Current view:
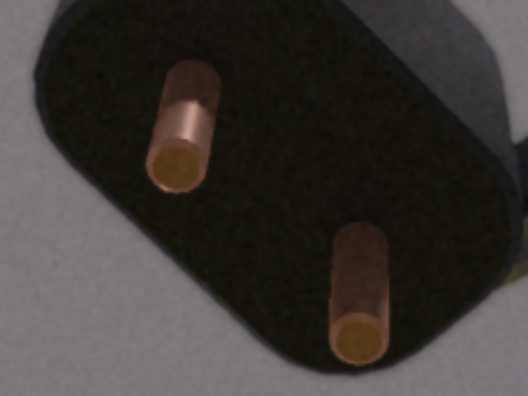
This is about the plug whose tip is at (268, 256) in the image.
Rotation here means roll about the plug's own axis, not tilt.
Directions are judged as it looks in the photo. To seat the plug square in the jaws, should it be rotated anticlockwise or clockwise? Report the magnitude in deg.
clockwise, 16°
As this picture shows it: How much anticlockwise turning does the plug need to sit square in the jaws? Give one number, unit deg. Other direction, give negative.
-16
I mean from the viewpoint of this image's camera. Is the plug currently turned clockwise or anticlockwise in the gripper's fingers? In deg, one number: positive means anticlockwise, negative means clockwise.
16
